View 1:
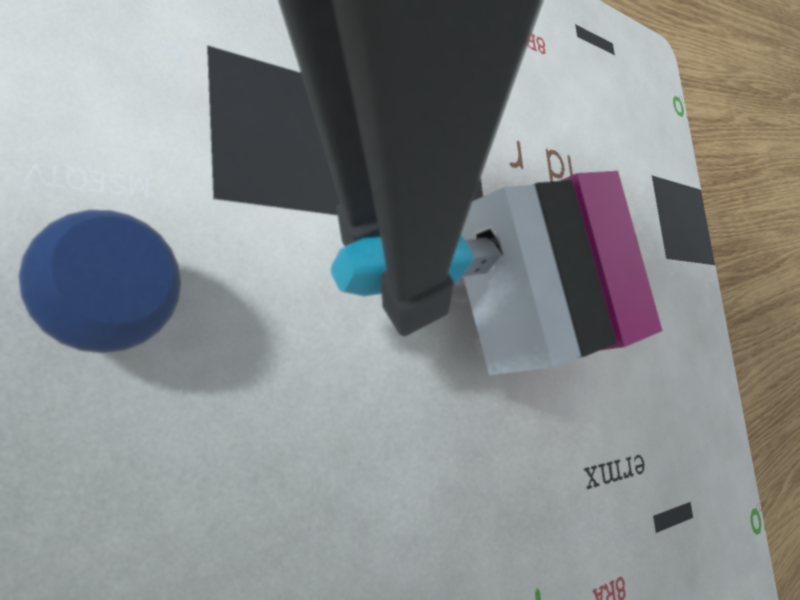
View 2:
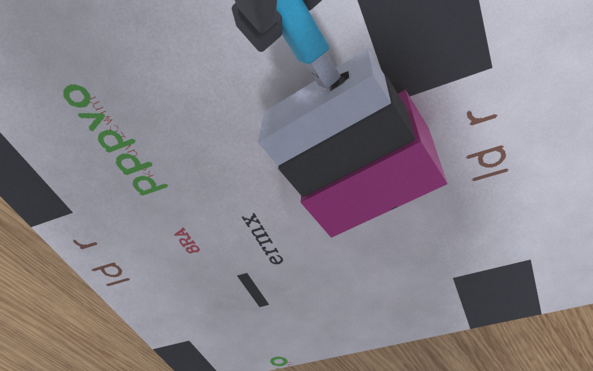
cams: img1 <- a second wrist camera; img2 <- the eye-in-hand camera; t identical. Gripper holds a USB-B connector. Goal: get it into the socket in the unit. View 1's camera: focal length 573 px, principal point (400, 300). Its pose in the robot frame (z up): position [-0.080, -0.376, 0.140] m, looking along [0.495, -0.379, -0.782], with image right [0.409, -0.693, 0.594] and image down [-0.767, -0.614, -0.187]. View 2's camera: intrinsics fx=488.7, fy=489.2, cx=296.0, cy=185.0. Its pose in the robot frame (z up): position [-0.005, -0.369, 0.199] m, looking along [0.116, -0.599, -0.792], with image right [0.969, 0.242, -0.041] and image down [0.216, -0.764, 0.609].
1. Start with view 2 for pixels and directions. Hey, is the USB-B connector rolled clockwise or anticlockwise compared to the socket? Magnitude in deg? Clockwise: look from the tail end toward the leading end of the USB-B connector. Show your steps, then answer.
Across its leading end, its midline runs from (322, 87) to (338, 75)
Matched to the socket, that would run from (321, 86) to (339, 77)
So it's rolled about 27° anticlockwise
So: Anticlockwise, 27°

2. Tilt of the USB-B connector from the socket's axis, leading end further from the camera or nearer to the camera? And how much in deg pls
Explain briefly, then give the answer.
If it were straight, the USB-B connector would be seen about 68° from end-on
It's seen about 69° from end-on
Its tail end leans 69 - 68 = 1° further from the camera, so its leading end points nearer to the camera
So: Nearer, 1°

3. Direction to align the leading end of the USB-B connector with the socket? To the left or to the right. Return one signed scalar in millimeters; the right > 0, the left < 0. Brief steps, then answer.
Leading end at (330, 81), socket at (340, 79)
Gap along the axis ≈ 1.8 mm
Pushed straight in, it lands at (332, 85)
Its miss has a component of 9.0 px to the left
Scale that way ≈ 2.72 px/mm
Offset = 9.0 / 2.72 = 3.3 mm
So: 3.3

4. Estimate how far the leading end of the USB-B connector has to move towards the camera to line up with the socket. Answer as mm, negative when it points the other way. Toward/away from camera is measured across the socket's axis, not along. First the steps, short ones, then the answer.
View 2: leading end at (330, 81), socket at (340, 79)
View 1: leading end at (488, 254), socket at (486, 243)
Let g be the gap along the axis, d the offset away from view 2's camera, and s the offset to the right in view 2
s ≈ -3.3 mm
In view 2 it looks 1.5 mm out along the axis: 0.93 g + 0.38 d = 1.5
In view 1 it looks 0.0 mm out along the axis: 0.67 g + 0.69 d + 0.27 s = 0.0
Solving: g = 1.8 mm, d = -0.5 mm
So: -0.5

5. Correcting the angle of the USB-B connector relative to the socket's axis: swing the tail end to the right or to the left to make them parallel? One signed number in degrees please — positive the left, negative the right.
3

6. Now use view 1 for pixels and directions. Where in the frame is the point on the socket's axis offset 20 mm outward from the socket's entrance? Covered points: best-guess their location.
(435, 252)

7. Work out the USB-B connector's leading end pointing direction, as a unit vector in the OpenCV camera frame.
[0.79, -0.12, 0.59]

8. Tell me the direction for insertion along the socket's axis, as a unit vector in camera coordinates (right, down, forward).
[0.76, -0.17, 0.62]

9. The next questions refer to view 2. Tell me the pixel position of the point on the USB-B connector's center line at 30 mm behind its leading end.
(287, 10)

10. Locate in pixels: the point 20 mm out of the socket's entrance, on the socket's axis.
(310, 36)

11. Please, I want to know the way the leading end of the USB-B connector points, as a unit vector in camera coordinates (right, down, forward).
[0.52, 0.71, 0.48]

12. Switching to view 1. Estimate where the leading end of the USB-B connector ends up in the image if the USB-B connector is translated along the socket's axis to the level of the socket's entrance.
(492, 253)

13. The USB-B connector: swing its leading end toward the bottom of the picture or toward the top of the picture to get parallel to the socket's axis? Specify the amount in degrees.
Up, 3°

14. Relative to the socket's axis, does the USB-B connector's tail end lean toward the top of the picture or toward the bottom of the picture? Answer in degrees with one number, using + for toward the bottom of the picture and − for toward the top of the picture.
-3
